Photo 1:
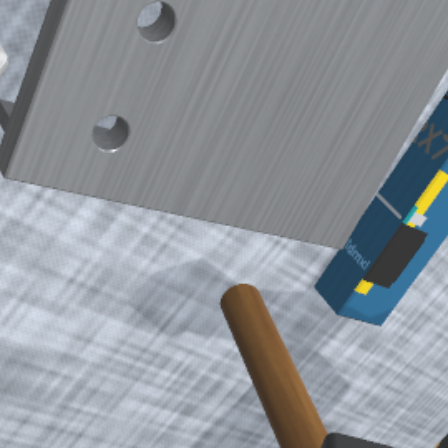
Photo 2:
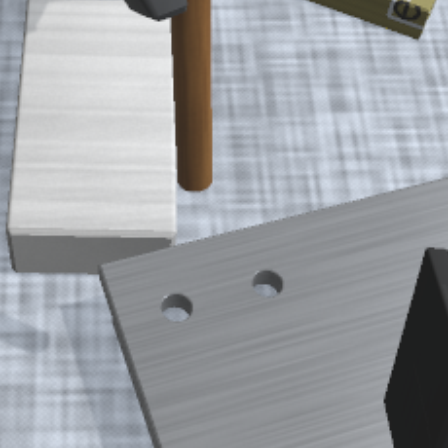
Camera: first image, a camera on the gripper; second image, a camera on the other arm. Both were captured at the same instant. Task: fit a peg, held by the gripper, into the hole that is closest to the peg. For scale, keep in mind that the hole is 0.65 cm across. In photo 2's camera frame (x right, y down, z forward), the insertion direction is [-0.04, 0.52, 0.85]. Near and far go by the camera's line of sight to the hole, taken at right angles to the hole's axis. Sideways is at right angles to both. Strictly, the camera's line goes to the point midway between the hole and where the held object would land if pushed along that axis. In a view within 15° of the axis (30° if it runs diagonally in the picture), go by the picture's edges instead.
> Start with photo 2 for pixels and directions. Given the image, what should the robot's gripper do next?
Tilt the peg's tail end 6 degrees right and 10 degrees toward the camera, pivoting on its tip. Move the peg 1 mm left and 1 mm away from the camera. Then slide it straight in.
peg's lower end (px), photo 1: (240, 300)
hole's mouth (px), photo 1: (111, 134)
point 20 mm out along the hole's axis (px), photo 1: (156, 196)
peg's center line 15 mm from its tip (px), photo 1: (271, 368)
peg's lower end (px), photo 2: (194, 179)
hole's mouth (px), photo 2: (176, 307)
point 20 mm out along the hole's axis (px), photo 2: (182, 257)
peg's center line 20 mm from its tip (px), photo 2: (192, 86)
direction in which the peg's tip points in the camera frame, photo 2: [0.04, 0.67, 0.74]
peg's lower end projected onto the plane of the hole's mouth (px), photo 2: (178, 312)
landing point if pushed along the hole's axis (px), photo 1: (118, 136)
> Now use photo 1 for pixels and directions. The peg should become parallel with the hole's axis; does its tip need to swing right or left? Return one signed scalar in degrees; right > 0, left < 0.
-8
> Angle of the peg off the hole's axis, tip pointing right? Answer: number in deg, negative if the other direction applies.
+8
